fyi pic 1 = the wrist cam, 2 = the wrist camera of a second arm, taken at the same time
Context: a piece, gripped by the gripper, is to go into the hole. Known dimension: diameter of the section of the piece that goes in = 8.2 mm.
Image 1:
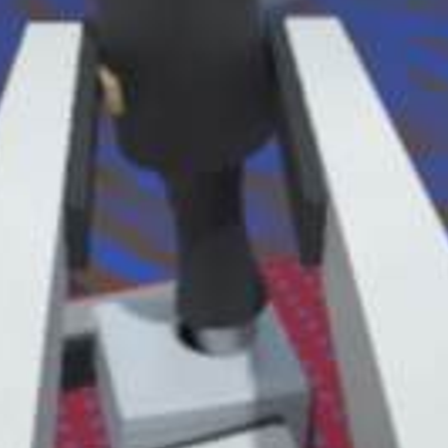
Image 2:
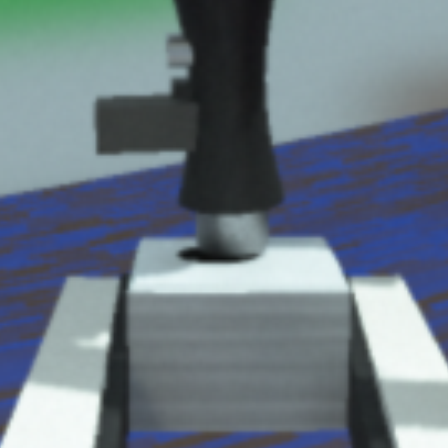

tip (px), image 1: (226, 334)
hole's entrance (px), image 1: (212, 331)
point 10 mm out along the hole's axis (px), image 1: (214, 271)
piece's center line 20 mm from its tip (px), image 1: (207, 208)
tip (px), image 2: (233, 245)
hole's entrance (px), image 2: (218, 254)
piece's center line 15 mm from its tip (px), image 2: (228, 118)
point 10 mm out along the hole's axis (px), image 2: (218, 166)
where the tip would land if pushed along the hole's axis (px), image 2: (233, 251)
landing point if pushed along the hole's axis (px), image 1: (226, 338)
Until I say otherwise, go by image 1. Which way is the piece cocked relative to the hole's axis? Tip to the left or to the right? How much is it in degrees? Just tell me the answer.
8° right
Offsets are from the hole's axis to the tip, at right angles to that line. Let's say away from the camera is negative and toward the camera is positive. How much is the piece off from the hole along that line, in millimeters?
+1.3 mm
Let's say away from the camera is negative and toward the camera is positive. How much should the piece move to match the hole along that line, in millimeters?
-1.3 mm
